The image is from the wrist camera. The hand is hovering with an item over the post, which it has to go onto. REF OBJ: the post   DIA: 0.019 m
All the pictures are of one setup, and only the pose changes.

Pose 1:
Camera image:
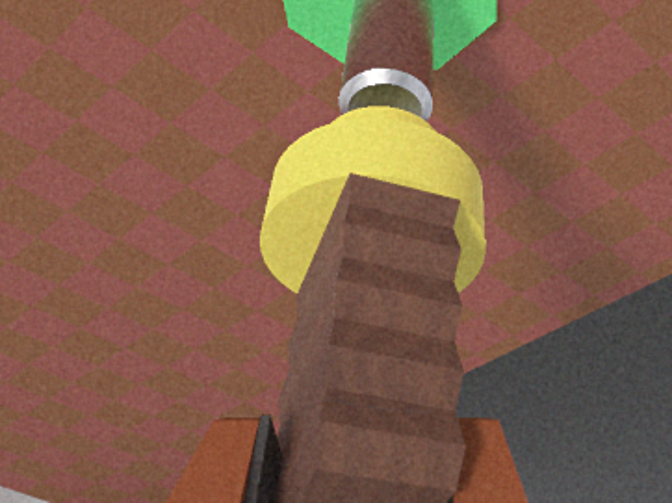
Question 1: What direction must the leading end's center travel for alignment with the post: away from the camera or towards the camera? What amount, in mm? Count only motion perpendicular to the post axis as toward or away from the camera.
0.0 mm
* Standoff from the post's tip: 10.8 mm

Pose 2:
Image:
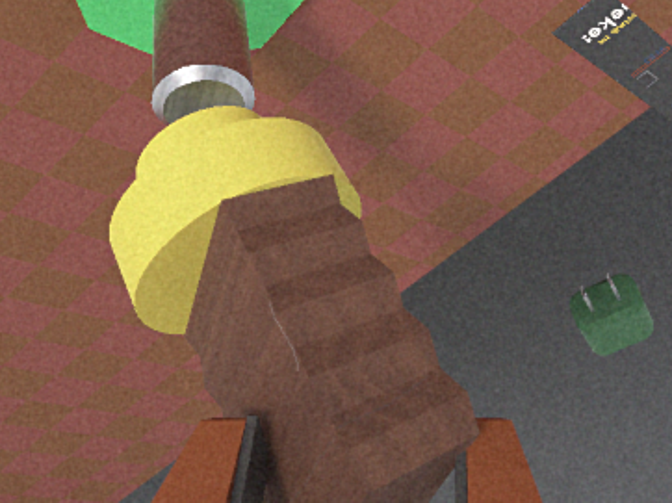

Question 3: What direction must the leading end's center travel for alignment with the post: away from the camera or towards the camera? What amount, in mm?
Away, 3.3 mm
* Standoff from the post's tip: 14.3 mm

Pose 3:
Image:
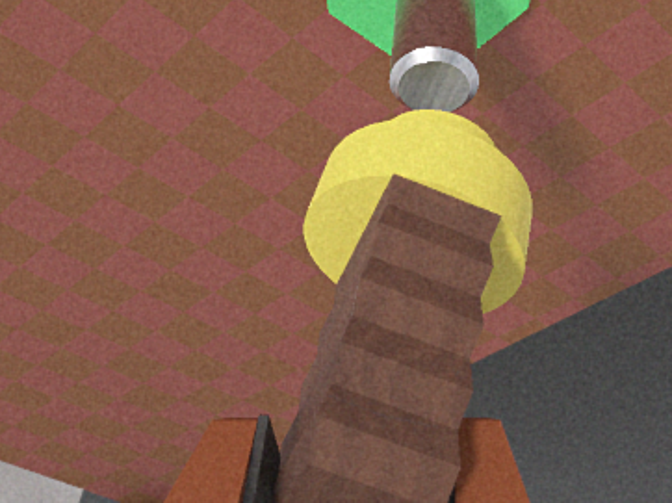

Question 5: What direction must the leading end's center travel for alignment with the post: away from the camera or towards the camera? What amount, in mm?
Away, 1.4 mm
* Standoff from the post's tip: 20.2 mm

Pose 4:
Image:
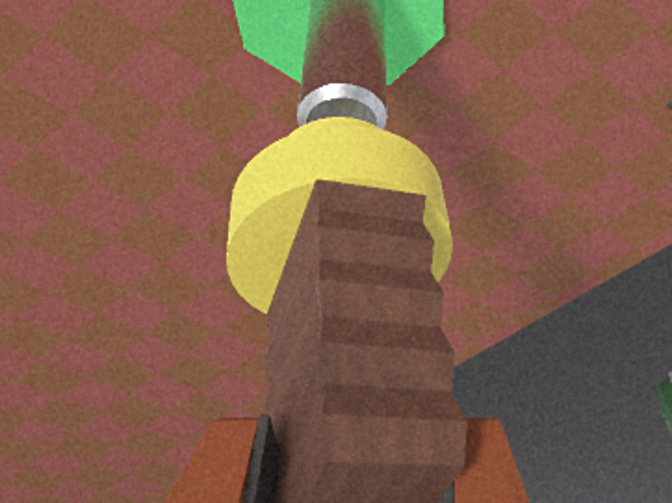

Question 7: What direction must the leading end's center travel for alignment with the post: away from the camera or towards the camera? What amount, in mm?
Away, 5.1 mm
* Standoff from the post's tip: 16.2 mm

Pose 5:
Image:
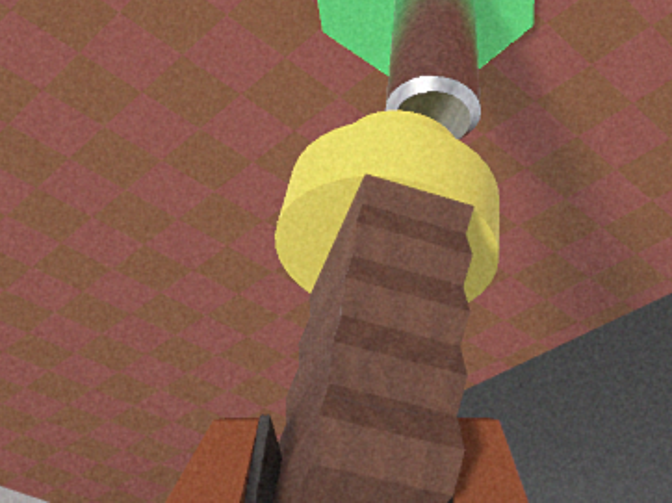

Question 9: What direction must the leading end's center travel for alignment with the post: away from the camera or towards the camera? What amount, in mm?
Towards, 1.9 mm
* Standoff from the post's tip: 8.1 mm

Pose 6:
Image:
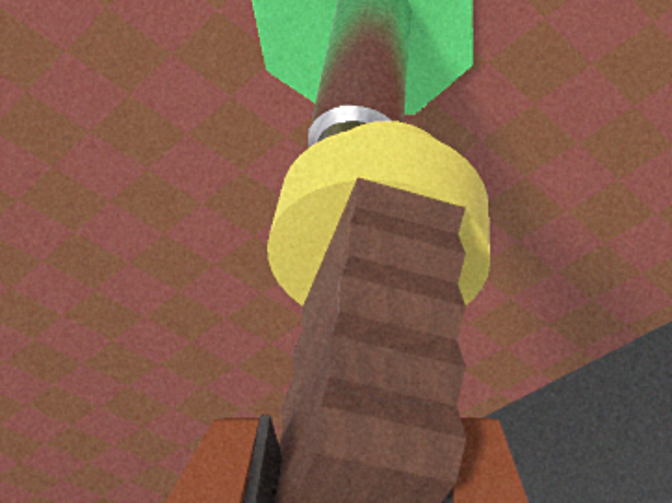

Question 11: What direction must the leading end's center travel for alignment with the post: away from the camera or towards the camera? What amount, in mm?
Away, 1.5 mm
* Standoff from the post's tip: 5.5 mm
